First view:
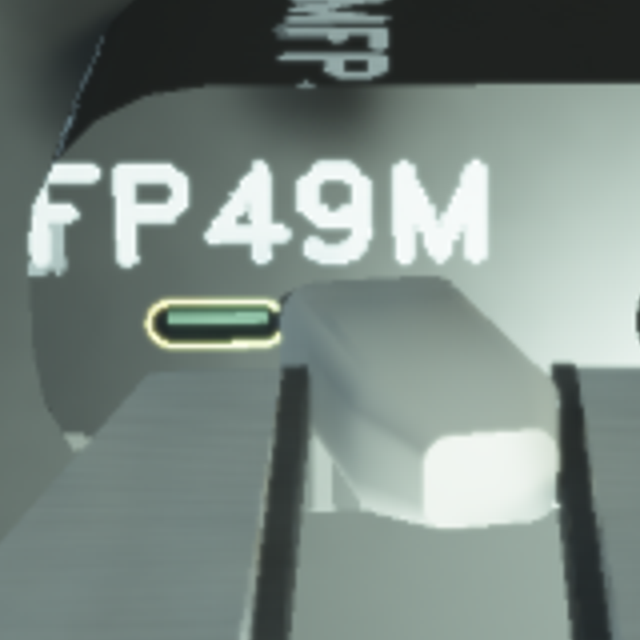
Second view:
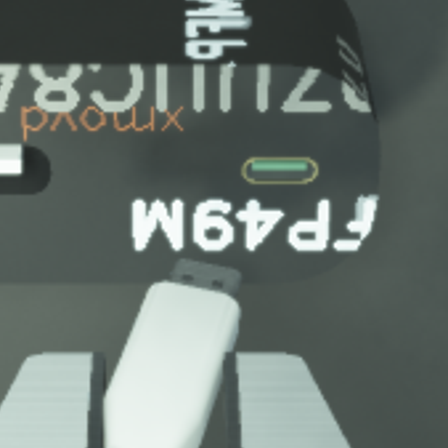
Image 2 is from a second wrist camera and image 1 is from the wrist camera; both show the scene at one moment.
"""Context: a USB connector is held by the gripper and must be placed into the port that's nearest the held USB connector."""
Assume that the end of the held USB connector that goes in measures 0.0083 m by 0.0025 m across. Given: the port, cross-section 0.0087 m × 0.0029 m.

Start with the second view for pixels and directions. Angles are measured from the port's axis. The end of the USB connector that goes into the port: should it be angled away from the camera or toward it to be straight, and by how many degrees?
Away from the camera, 7°
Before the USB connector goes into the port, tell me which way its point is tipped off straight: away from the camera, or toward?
Toward
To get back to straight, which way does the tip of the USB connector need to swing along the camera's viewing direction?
Away from the camera
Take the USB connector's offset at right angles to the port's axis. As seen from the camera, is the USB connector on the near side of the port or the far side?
far
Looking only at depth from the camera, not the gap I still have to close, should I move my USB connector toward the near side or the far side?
Toward the near side.
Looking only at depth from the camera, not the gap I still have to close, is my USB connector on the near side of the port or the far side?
It's on the far side.
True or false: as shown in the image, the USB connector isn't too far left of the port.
False
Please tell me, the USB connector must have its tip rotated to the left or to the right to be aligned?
To the left.
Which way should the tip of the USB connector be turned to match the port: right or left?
Left
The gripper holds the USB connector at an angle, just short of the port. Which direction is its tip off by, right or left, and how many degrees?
Right, 16 degrees
